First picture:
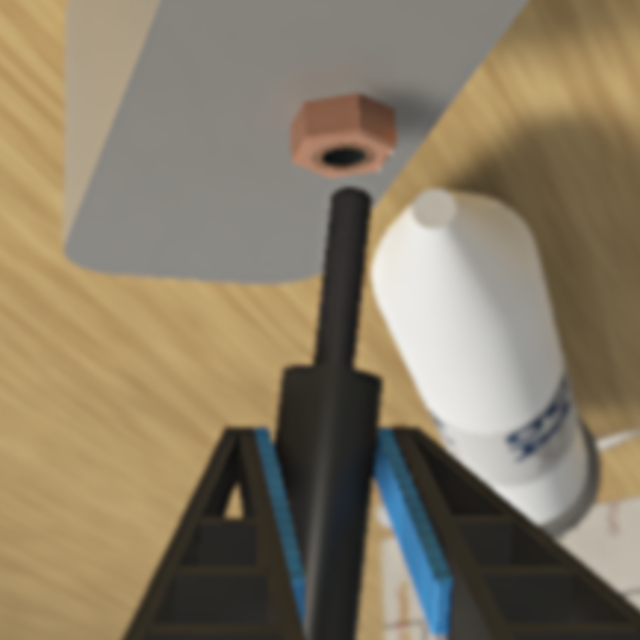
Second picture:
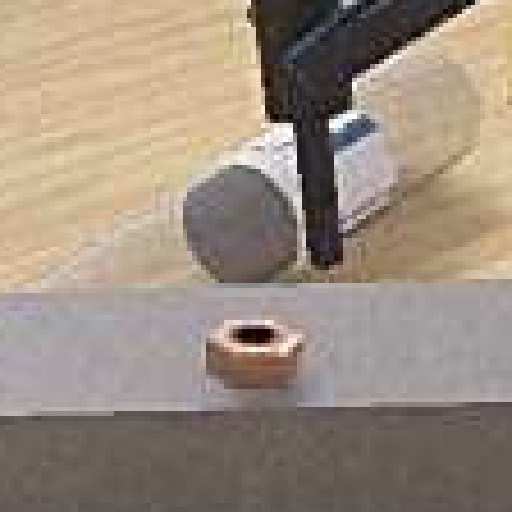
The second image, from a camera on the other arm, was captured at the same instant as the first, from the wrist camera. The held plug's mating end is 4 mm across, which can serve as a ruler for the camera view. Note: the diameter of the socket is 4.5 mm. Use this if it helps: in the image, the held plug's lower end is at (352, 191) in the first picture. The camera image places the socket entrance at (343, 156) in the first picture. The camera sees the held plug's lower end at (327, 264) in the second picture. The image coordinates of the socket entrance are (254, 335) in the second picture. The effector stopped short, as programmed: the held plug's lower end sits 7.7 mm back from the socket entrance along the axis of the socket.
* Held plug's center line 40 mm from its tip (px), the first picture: (307, 609)
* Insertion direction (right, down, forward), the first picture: [0.00, -0.96, 0.29]
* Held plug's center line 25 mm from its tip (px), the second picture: (302, 49)
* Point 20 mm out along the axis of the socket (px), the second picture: (264, 170)
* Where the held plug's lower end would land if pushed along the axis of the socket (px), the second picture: (322, 326)
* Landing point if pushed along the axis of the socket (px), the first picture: (349, 118)
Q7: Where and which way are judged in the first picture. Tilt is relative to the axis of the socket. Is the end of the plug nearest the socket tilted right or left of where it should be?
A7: right
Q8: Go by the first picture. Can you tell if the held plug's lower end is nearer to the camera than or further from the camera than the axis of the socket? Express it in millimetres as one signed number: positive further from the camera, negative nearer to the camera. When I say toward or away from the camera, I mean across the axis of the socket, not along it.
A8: -8.1
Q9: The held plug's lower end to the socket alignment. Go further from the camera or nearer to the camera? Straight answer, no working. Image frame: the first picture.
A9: Further
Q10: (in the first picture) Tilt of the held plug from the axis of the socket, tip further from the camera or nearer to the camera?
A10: Nearer
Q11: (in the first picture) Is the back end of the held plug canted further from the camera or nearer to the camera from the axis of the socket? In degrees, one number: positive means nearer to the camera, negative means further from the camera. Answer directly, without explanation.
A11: -7.2
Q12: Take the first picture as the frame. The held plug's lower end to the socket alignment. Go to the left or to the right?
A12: Left
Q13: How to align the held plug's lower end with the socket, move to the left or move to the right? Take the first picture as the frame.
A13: Left
